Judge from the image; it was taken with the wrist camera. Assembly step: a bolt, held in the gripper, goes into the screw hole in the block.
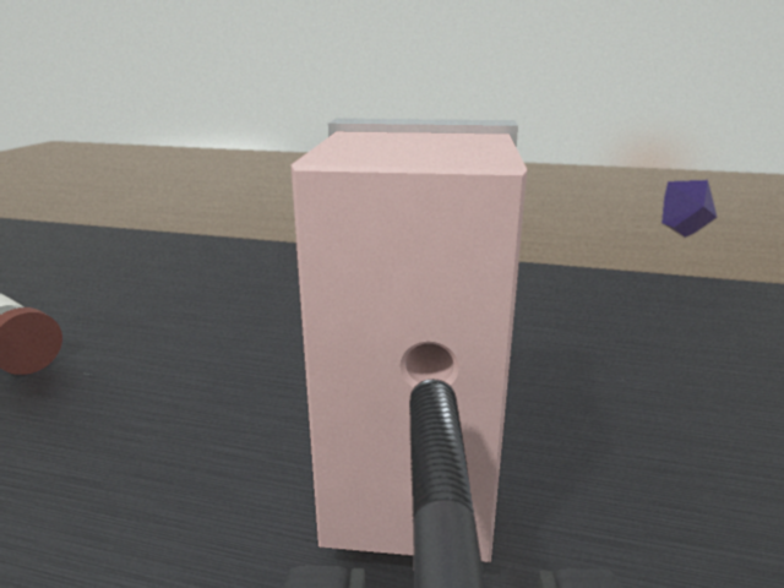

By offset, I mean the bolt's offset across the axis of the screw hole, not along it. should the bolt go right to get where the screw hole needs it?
no
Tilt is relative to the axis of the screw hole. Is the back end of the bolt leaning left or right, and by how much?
Right, 6°
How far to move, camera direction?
1.2 mm toward the camera.
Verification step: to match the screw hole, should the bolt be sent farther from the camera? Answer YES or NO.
NO
